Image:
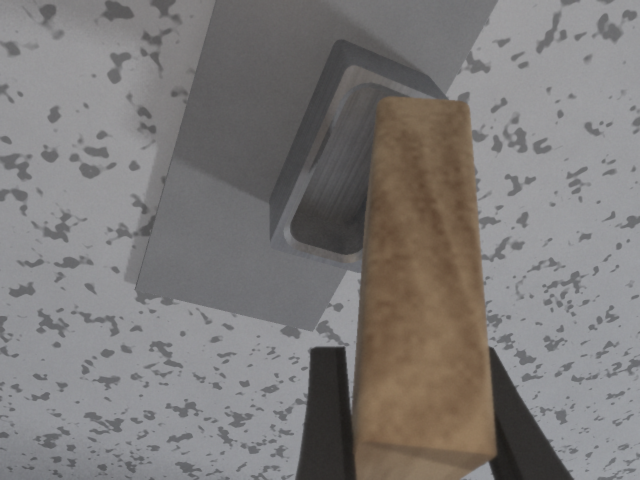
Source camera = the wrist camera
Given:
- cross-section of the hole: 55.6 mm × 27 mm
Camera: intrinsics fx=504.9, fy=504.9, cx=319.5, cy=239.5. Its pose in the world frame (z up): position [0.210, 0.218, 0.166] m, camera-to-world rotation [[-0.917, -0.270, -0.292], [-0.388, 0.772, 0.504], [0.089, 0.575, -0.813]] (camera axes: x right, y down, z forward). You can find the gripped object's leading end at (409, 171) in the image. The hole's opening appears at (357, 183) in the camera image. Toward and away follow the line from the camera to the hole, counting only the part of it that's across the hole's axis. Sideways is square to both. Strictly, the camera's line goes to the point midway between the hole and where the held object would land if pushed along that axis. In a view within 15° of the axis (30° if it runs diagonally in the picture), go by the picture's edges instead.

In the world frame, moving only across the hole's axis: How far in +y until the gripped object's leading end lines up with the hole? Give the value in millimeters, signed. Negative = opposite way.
17.6

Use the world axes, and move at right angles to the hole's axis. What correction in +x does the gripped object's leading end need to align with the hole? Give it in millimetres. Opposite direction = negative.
2.8

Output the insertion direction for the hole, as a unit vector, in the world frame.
[0.00, 0.00, -1.00]

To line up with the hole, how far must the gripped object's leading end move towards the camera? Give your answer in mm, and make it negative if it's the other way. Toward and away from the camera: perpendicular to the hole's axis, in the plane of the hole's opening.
-10.3

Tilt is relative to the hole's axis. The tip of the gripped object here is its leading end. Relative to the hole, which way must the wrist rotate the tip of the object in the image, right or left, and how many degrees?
Left, 18 degrees

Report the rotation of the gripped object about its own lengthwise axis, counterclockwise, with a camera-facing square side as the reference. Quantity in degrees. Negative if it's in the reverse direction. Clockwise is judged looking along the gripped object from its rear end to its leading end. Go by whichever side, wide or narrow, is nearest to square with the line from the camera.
-7

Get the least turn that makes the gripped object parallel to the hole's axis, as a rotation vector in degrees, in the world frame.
[25, -1, 0]

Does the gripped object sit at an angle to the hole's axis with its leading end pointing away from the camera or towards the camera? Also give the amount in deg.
towards, 17 deg

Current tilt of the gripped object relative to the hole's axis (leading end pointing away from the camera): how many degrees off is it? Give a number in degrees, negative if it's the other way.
-17

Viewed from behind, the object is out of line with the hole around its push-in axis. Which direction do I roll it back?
Clockwise

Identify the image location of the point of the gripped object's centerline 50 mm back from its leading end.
(407, 361)

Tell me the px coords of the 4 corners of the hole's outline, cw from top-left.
(356, 82), (440, 116), (358, 262), (284, 241)

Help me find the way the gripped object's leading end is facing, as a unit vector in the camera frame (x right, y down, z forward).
[0.10, -0.84, 0.53]

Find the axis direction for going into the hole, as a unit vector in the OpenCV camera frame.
[-0.09, -0.58, 0.81]

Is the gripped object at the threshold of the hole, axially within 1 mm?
no

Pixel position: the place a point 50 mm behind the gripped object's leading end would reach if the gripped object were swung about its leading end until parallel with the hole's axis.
(476, 304)

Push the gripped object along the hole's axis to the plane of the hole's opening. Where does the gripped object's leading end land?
(391, 135)
